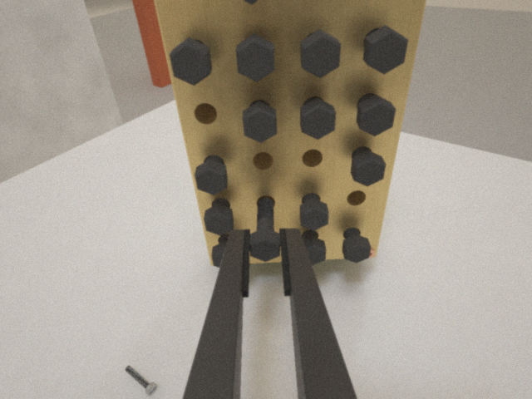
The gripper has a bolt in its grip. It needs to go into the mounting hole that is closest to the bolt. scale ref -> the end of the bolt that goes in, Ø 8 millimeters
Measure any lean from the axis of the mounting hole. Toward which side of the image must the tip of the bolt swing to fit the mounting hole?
Left
